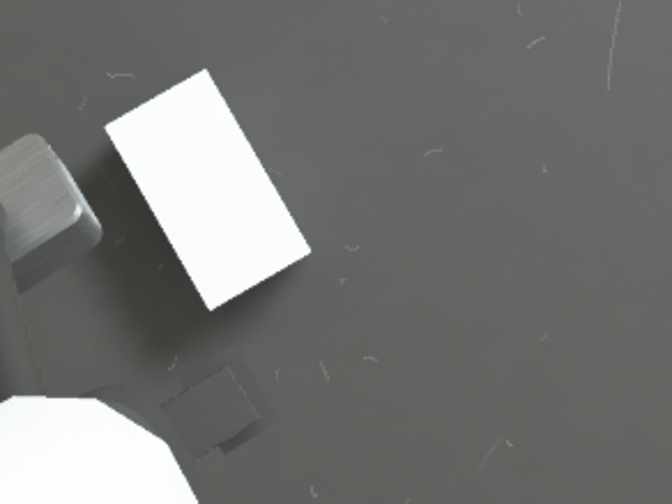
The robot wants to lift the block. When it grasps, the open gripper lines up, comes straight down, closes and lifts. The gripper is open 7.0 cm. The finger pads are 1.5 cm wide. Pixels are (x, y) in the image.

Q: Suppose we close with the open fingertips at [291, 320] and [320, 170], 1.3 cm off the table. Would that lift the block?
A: No.
